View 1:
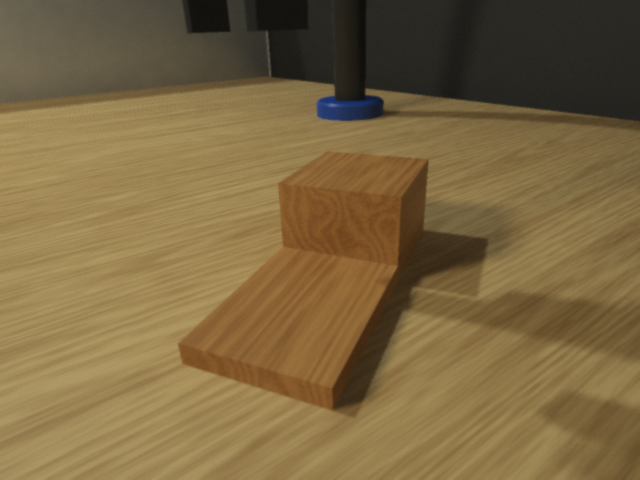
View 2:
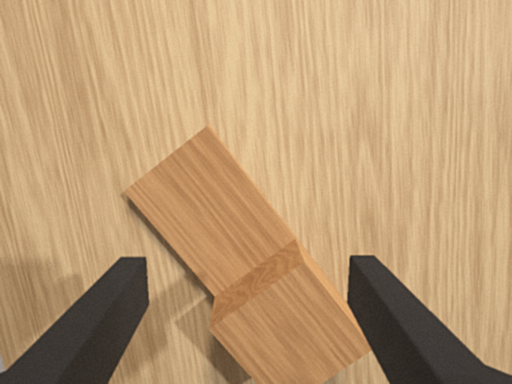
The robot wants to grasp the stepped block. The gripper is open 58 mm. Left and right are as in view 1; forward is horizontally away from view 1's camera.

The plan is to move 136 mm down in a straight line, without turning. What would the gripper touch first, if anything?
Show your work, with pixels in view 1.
Path of the gripper's tip: [237, 31] to [271, 352]
Height above the table: 107 mm to -29 mm
After 99 mm, a finger hits the stepped block at [311, 311].
Answer: The stepped block
